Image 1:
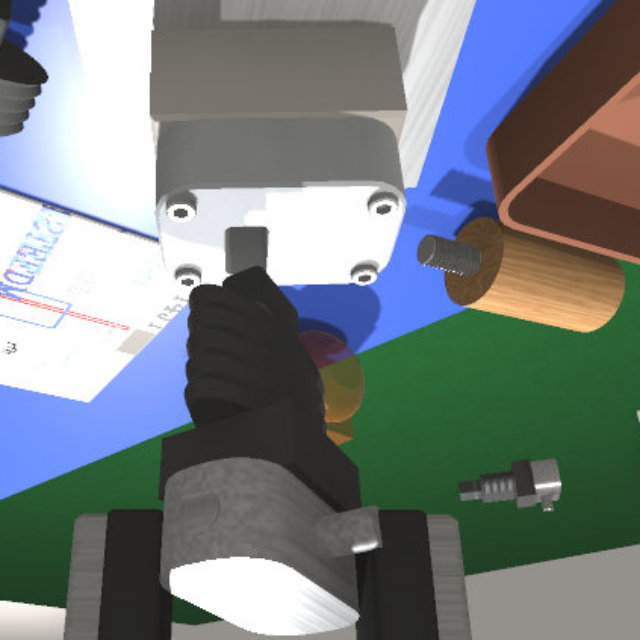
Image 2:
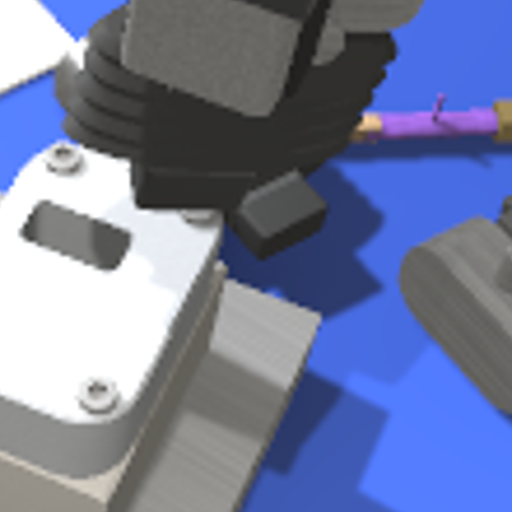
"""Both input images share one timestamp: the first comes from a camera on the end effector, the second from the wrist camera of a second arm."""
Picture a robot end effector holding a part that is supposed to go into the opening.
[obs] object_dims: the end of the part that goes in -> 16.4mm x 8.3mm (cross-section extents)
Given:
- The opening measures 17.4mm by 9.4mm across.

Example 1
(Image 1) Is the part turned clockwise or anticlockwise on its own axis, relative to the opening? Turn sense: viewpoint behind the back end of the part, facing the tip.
anticlockwise

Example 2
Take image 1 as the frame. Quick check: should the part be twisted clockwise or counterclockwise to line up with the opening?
clockwise

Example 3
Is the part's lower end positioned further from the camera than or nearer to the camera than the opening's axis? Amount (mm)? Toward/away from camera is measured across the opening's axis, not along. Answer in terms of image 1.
nearer, 16.3 mm

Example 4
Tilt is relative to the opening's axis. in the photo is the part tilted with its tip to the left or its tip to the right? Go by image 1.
right

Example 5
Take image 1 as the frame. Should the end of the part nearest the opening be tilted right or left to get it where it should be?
left

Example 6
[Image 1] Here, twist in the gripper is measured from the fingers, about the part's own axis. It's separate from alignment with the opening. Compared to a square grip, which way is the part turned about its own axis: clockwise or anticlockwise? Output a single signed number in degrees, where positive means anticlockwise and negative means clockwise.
31

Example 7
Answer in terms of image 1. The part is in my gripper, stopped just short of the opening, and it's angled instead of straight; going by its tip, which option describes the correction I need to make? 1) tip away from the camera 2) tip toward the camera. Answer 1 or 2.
2
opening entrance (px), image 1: x=246, y=251
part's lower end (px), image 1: x=261, y=296
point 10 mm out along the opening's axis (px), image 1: x=248, y=290
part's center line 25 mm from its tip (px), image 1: x=263, y=408
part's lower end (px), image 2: x=183, y=190
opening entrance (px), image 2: x=76, y=235
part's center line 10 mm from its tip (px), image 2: x=201, y=146
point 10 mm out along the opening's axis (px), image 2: x=80, y=196
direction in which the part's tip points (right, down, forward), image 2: [-0.12, 0.50, 0.86]
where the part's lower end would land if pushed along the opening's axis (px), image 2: x=166, y=280
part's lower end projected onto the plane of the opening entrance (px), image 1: x=256, y=201
